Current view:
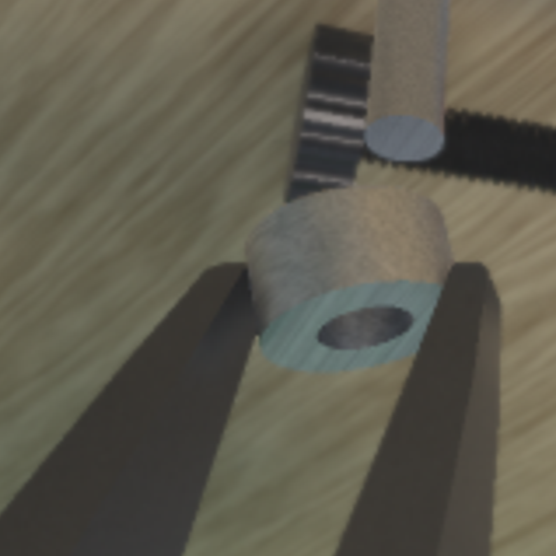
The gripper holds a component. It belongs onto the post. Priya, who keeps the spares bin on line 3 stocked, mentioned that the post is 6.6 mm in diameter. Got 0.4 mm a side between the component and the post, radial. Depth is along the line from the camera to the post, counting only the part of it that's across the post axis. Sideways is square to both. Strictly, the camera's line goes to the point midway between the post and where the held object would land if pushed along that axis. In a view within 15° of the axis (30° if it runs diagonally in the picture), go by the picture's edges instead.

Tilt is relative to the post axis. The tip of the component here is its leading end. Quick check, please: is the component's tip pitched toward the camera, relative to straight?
Yes
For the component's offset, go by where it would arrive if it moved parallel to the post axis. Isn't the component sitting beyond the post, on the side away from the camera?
Yes
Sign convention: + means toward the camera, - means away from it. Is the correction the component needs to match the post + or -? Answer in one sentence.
The correction is +.
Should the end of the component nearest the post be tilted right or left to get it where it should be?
right
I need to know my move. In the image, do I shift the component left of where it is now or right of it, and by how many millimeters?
Right of it, 3.9 mm
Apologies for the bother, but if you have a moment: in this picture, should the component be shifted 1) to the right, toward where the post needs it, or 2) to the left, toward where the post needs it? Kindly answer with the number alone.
1
